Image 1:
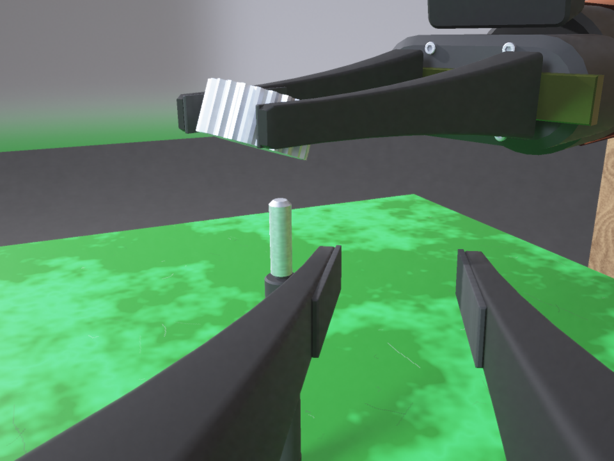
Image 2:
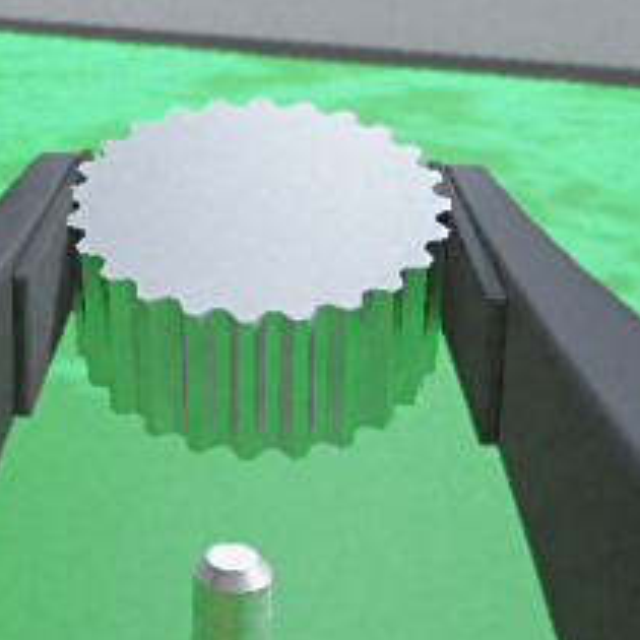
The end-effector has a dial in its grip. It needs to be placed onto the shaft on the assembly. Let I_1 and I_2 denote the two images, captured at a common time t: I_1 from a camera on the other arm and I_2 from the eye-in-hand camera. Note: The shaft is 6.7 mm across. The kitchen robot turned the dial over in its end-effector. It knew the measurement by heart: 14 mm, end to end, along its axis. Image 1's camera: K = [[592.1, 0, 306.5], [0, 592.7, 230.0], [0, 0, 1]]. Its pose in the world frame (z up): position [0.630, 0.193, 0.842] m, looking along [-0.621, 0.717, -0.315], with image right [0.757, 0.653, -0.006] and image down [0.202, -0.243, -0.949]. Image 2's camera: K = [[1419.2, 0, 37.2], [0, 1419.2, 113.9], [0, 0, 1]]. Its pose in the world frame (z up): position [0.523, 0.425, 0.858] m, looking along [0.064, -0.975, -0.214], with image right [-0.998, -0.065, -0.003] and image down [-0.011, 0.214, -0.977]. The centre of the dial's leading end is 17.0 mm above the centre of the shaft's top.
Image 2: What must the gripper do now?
Swing the dial's back end 20 degrees farther from the camera, pivoting on its bottom. Shift the dial 1 mm left and 9 mm closer to the camera. Then guide it straight on.
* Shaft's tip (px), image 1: (280, 199)
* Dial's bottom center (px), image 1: (251, 145)
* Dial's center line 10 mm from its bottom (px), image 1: (260, 110)
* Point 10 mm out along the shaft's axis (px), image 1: (279, 166)
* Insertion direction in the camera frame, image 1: [0.01, 0.95, 0.32]
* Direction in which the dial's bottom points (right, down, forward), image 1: [-0.25, 0.96, 0.09]
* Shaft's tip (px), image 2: (232, 557)
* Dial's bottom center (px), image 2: (254, 330)
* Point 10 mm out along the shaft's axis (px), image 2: (235, 447)
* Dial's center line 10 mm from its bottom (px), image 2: (254, 238)
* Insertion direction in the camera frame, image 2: [0.00, 0.98, 0.21]
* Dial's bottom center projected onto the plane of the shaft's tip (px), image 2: (249, 507)
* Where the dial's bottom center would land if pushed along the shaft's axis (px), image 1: (253, 205)
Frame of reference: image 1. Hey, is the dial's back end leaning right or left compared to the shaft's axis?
Right
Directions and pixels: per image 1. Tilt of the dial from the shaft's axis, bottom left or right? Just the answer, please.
Left
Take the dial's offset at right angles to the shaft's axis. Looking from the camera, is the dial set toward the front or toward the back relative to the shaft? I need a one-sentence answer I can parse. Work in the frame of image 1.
It is set toward the front.
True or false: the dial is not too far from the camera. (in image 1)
True
